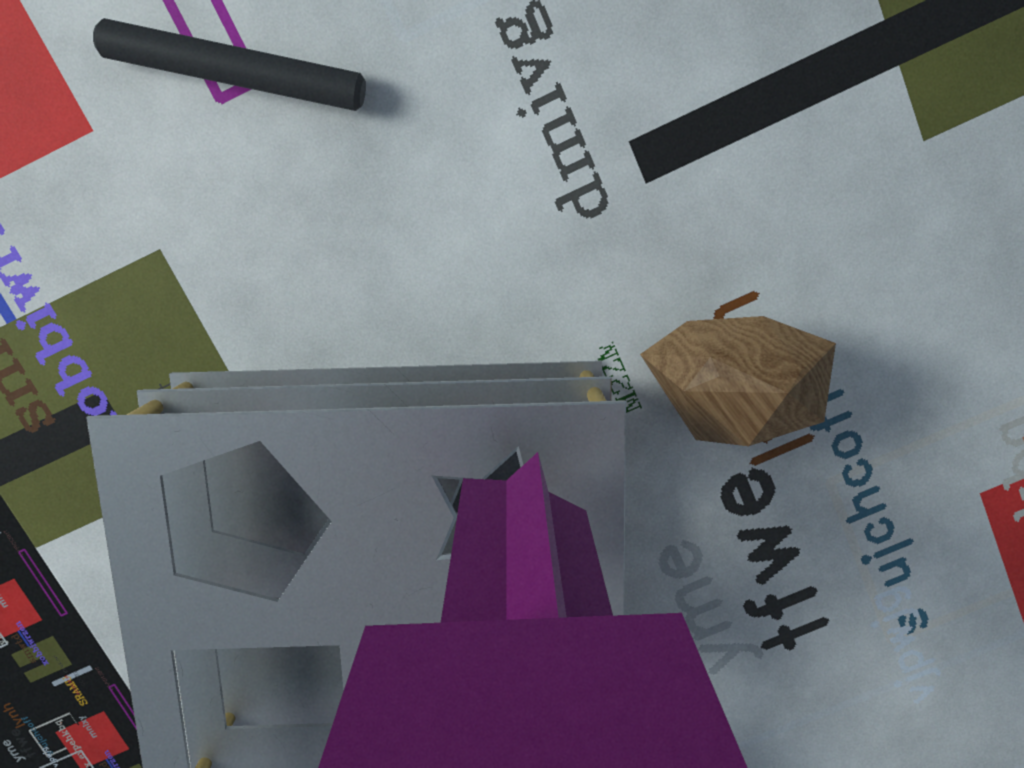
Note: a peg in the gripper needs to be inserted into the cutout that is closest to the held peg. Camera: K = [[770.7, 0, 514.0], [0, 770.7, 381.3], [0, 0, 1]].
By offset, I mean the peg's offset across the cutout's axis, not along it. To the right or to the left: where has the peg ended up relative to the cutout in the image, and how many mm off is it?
To the right, 6 mm
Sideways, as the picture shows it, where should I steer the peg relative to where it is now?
Further left
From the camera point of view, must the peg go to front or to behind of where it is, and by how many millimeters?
To behind, 10 mm
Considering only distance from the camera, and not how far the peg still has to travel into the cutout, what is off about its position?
It is too close to the camera
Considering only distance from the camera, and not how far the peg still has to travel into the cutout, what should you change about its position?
Move it farther from the camera
